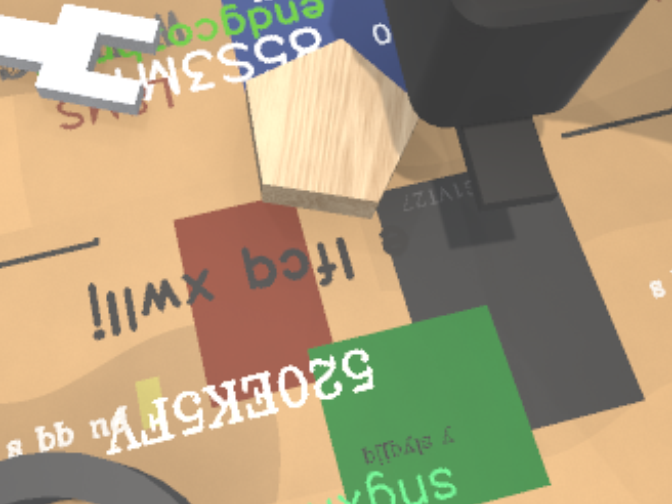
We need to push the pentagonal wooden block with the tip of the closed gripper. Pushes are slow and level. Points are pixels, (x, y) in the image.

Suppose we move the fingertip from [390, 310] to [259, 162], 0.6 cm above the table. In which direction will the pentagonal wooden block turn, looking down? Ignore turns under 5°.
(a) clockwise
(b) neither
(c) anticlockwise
a
